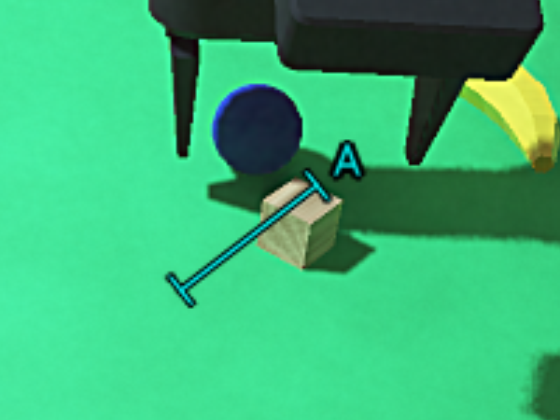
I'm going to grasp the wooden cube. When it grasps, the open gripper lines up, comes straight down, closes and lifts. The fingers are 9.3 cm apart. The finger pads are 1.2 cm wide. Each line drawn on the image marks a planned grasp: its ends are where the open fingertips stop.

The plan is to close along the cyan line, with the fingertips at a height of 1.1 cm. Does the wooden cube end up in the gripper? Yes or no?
Yes
